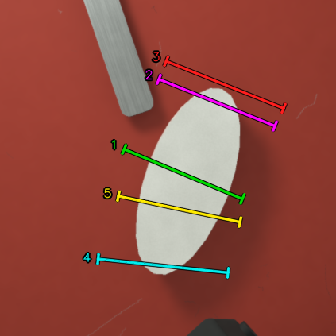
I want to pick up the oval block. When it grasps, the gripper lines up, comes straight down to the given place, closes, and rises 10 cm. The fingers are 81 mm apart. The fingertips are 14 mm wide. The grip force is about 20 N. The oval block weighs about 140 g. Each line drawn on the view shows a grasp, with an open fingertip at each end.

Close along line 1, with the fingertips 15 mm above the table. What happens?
It's held firmly, and lifts cleanly.
